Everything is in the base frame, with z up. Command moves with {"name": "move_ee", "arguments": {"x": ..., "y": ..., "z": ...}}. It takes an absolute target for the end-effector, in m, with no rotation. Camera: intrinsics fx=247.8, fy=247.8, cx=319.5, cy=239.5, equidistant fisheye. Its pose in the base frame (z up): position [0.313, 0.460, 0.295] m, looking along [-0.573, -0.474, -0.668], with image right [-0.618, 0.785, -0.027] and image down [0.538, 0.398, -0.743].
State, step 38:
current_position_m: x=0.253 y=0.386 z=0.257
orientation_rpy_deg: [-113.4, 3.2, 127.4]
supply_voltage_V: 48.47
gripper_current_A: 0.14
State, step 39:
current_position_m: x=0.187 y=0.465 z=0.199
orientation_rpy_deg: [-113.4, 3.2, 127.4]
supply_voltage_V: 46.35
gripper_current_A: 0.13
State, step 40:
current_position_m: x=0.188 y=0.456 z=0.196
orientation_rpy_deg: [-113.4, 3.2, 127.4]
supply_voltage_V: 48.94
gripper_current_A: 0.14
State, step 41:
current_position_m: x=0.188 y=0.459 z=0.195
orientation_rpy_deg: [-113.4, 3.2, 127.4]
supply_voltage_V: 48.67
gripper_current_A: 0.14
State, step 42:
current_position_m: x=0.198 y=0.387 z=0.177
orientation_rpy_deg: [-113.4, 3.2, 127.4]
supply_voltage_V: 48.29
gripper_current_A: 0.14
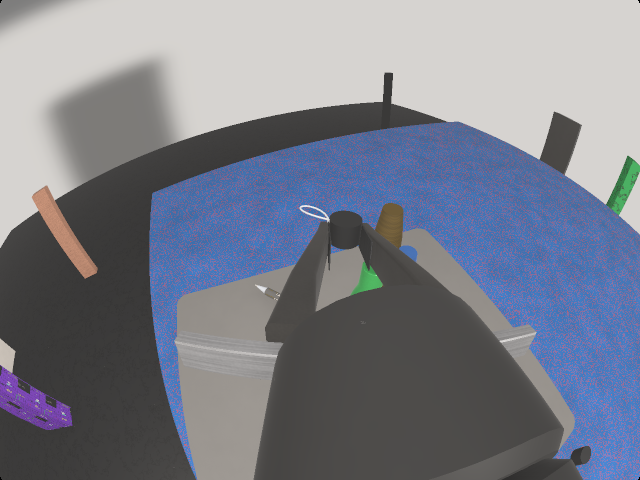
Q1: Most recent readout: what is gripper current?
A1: 0.14 A
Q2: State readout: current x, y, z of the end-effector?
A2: x=0.198 y=0.387 z=0.177
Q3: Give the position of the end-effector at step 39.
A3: x=0.187 y=0.465 z=0.199
